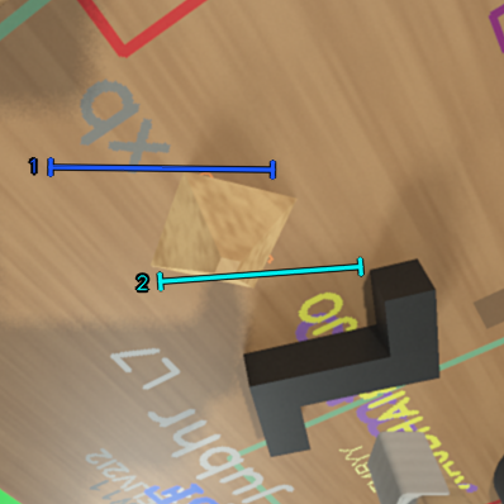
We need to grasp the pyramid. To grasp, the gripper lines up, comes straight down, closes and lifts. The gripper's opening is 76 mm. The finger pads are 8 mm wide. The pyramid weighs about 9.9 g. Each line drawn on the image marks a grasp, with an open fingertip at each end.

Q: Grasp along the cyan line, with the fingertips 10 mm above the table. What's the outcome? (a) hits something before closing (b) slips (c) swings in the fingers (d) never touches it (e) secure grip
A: b
